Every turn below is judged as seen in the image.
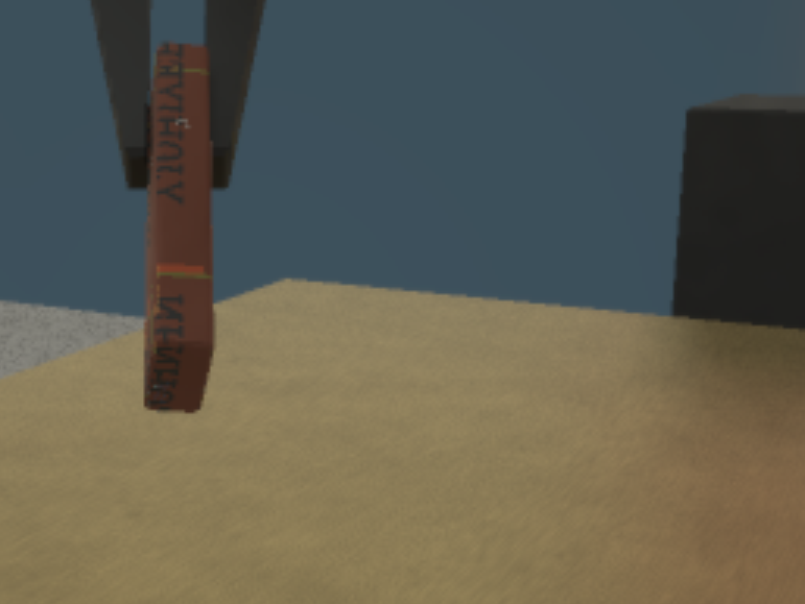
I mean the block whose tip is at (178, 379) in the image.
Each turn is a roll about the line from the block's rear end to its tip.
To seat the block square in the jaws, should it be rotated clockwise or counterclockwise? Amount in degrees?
Counterclockwise, 7°
